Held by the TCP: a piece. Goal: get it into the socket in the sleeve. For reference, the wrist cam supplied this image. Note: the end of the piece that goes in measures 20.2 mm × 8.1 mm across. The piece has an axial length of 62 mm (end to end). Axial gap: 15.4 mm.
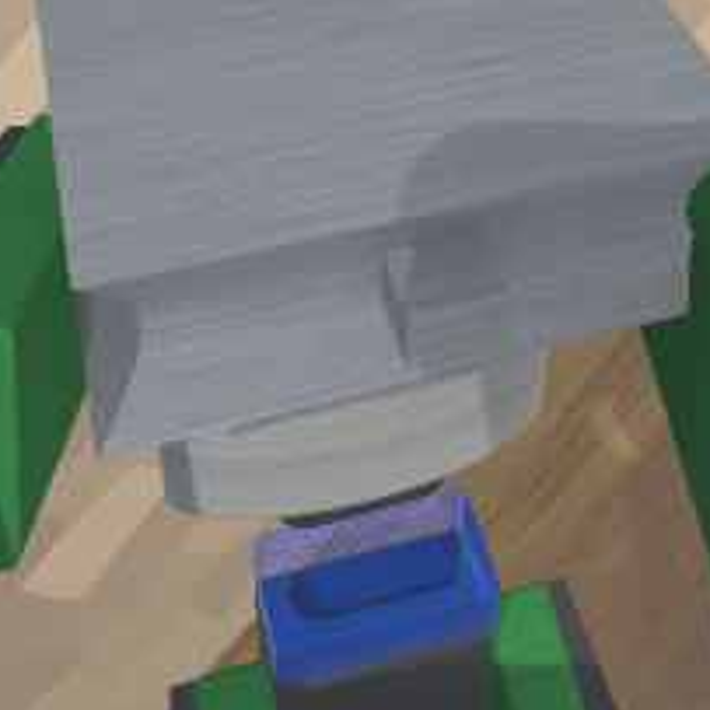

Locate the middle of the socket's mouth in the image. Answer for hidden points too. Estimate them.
[375, 562]
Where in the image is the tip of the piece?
[358, 481]
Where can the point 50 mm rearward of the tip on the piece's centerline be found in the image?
[363, 131]
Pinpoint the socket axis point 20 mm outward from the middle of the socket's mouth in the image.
[380, 451]
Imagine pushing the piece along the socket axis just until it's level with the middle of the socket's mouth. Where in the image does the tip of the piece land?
[356, 565]
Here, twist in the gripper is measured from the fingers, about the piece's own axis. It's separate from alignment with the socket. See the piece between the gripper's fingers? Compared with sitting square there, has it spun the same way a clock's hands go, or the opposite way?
It has spun the opposite way to a clock's hands, by 19°.
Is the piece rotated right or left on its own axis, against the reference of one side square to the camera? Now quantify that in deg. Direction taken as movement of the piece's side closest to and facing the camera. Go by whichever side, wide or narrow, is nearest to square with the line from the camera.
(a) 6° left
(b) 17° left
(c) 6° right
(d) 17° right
d
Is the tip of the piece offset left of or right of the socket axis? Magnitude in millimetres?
left, 2 mm
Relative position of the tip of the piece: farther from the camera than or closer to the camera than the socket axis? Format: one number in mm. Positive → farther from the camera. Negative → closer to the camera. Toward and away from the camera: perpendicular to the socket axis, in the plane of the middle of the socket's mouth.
0
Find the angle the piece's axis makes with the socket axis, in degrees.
1°
